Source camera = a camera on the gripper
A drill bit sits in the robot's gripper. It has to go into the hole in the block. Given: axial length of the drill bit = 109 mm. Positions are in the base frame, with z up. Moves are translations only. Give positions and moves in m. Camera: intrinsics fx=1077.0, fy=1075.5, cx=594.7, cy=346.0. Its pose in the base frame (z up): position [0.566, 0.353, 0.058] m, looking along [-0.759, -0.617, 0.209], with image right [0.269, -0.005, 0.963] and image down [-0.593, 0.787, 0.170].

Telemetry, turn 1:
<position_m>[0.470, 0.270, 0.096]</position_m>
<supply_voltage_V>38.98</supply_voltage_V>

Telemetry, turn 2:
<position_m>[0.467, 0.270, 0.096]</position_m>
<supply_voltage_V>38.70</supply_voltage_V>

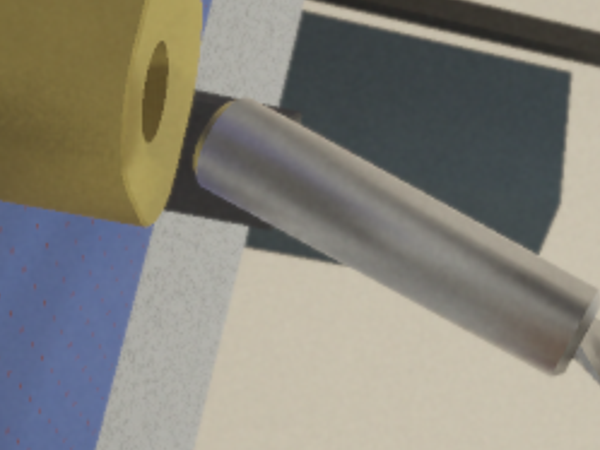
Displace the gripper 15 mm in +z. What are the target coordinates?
[0.467, 0.270, 0.111]
